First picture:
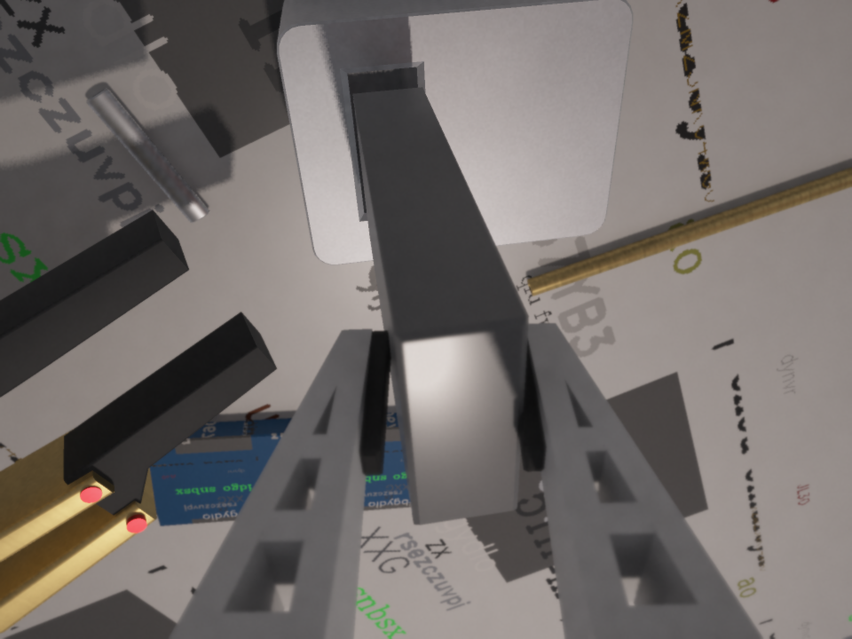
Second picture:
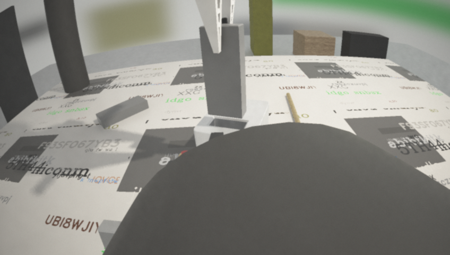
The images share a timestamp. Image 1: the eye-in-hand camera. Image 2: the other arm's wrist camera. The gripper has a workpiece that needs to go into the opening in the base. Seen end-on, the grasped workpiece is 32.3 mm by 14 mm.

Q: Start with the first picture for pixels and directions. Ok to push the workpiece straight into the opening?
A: Yes. It's lined up and straight, so guide it straight in.
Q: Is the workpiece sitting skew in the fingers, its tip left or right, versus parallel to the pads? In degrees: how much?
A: 9° left
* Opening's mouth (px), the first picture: [389, 147]
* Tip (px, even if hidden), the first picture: [393, 165]
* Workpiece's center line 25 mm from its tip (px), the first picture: [408, 219]
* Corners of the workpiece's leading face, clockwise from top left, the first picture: [356, 96], [418, 90], [425, 224], [372, 230]
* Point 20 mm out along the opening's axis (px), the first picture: [399, 184]
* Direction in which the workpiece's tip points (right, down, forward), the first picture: [-0.15, -0.59, 0.79]
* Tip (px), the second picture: [227, 113]
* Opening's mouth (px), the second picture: [227, 122]
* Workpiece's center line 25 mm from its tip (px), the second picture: [225, 88]
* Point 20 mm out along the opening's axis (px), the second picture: [226, 103]
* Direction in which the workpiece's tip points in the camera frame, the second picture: [0.06, 0.85, 0.53]
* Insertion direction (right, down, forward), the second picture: [0.06, 0.85, 0.53]
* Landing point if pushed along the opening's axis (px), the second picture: [227, 122]
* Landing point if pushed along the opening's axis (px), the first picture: [389, 147]
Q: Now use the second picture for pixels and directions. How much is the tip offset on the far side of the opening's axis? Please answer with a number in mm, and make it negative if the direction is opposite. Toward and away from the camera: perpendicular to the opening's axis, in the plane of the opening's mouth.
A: -0.1
